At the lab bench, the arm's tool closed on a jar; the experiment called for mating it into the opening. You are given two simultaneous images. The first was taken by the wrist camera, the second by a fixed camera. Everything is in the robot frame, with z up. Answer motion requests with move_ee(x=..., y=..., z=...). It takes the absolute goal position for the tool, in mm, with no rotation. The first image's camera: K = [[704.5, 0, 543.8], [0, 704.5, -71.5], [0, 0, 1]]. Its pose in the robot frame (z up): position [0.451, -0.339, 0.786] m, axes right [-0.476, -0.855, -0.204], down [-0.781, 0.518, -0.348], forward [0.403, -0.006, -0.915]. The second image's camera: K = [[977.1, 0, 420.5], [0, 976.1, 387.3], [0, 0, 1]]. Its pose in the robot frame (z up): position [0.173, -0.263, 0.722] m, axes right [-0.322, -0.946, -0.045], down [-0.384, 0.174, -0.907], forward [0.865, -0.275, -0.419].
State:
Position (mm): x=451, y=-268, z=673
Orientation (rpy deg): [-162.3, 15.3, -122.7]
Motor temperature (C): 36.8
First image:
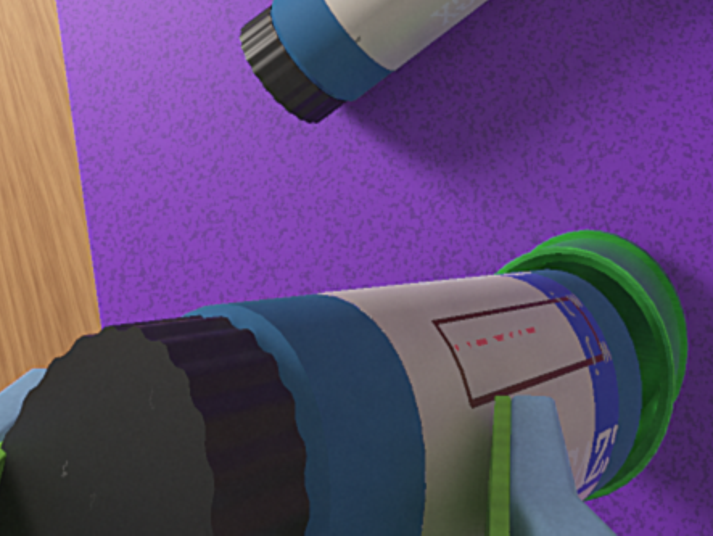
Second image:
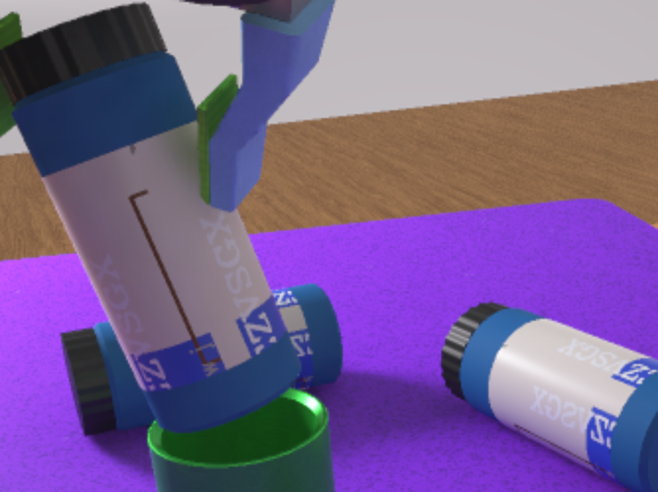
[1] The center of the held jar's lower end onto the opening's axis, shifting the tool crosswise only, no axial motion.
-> move_ee(x=451, y=-269, z=673)

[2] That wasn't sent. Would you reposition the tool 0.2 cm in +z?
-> move_ee(x=451, y=-268, z=675)
